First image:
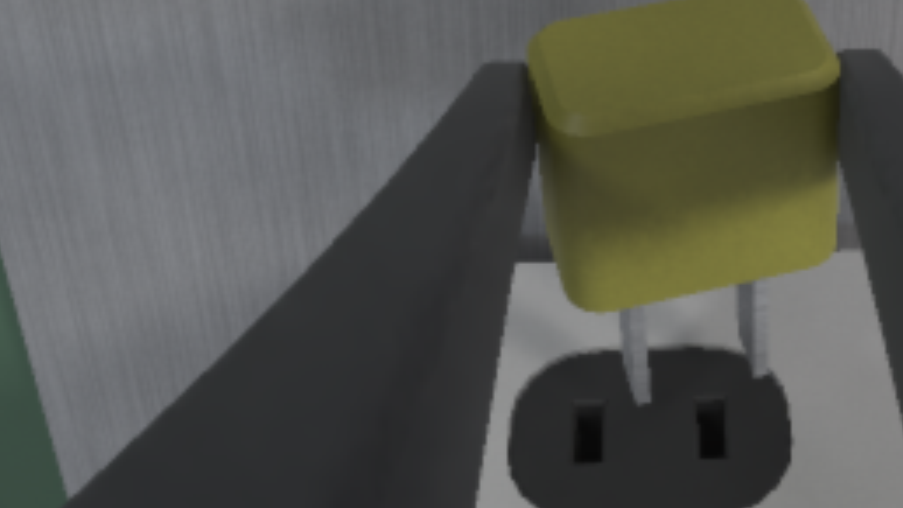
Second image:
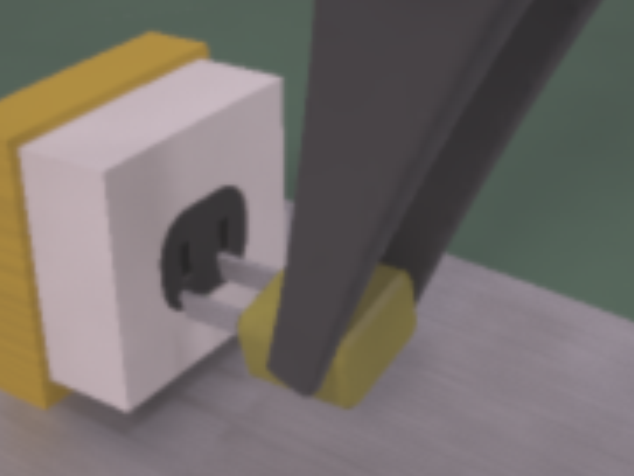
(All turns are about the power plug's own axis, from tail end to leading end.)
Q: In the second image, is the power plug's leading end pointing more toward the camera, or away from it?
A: Away
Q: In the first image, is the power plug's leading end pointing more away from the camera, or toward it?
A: Away
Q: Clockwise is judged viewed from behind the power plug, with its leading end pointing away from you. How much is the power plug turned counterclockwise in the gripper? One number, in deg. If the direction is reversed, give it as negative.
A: +14
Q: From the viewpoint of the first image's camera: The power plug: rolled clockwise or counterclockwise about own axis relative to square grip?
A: Counterclockwise
